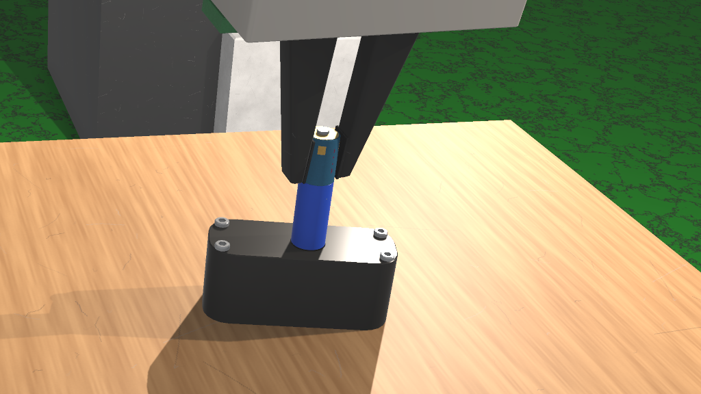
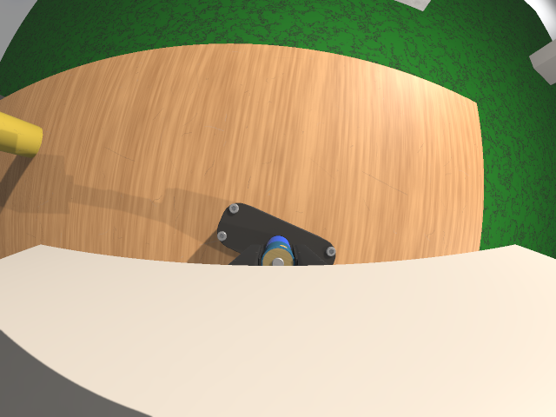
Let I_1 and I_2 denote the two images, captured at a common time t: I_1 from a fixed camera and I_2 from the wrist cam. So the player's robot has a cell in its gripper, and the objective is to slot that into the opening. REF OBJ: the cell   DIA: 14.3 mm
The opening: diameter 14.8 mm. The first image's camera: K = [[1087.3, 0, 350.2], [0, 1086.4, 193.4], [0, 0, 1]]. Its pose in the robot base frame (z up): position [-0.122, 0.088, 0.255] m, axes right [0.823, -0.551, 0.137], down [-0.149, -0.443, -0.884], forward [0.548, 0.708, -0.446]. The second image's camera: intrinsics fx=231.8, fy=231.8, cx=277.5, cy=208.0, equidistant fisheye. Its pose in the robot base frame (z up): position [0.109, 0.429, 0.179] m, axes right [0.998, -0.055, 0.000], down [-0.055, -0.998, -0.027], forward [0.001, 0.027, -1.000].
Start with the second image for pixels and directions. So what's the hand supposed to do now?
It's lined up and straight, so slide it straight in.
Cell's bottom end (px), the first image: [307, 242]
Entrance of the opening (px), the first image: [307, 242]
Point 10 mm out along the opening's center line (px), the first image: [310, 221]
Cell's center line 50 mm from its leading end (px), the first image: [322, 132]
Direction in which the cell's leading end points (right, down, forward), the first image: [-0.14, 0.88, 0.45]
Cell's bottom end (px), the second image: [278, 246]
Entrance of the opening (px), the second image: [278, 246]
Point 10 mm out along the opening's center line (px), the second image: [278, 249]
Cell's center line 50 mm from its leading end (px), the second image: [277, 263]
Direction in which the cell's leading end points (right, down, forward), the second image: [0.00, 0.03, 1.00]
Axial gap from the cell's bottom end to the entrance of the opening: 0.2 mm
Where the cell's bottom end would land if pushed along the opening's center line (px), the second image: [278, 246]
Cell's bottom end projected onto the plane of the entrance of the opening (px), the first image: [307, 242]
